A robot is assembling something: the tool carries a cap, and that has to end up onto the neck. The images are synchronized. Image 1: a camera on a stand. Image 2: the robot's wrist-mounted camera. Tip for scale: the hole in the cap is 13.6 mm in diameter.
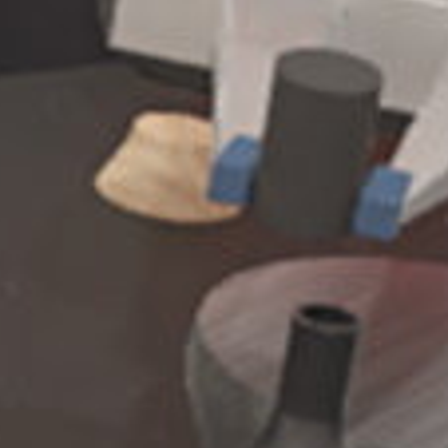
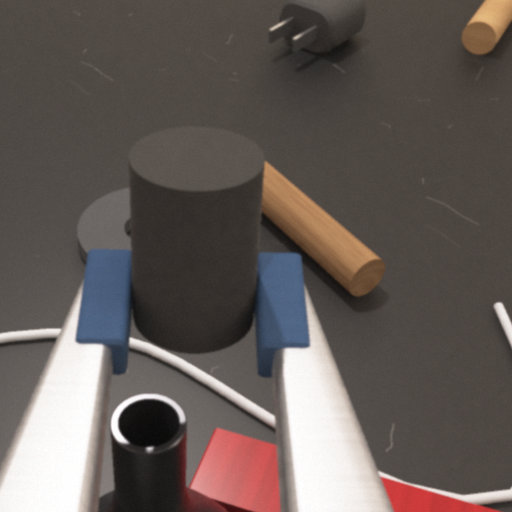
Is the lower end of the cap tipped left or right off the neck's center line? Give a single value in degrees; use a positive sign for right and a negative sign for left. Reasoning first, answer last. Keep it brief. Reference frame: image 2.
Lower end at [193, 315]
20 mm back along its center line: [196, 198]
If it were straight, that would be at [195, 206]
The difference has a component of 0.6 px right
At about 7.53 px/mm, that's 0.6 / 7.53 = 0.1 mm
Its top leans asin(0.1 / 20) = 0° that way
=> 0

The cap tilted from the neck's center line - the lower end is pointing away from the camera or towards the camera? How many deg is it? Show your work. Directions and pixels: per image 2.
Lower end at [193, 315]
20 mm back along its center line: [196, 198]
If it were straight, that would be at [195, 206]
The difference has a component of 8.6 px away from the camera
At about 4.49 px/mm, that's 8.6 / 4.49 = 1.9 mm
Its top leans asin(1.9 / 20) = 5° that way, so its lower end points towards the camera
=> Towards, 5°

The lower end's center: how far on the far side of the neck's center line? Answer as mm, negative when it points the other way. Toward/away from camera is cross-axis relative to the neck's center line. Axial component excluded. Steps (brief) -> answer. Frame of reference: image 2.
Image 2: lower end at [193, 315], neck at [148, 422]
Image 1: lower end at [302, 217], neck at [328, 315]
Let g be the gap along the axis, d the offset away from image 2's camera, and s the offset to the right in image 2
s ≈ 6.7 mm
In image 2 it looks 15.0 mm out along the axis: 0.64 g + 0.77 d - 0.03 s = 15.0
In image 1 it looks 14.9 mm out along the axis: 0.93 g - 0.36 d + 0.02 s = 14.9
Solving: g = 17.8 mm, d = 5.0 mm
=> 5.0

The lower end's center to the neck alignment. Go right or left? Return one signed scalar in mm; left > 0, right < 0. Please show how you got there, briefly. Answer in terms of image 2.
Lower end at [193, 315], neck at [148, 422]
Gap along the axis ≈ 17.7 mm
Pushed straight on, it lands at [191, 396]
Its miss has a component of 43.0 px right
Scale that way ≈ 6.39 px/mm
Offset = 43.0 / 6.39 = 6.7 mm
=> 6.7
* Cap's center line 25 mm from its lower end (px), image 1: [327, 76]
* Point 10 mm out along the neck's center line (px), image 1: [339, 260]
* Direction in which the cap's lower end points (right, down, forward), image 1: [-0.12, 0.88, 0.46]
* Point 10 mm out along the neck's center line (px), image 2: [147, 378]
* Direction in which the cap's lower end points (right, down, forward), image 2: [-0.03, 0.82, 0.57]
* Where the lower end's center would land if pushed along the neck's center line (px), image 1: [283, 317]
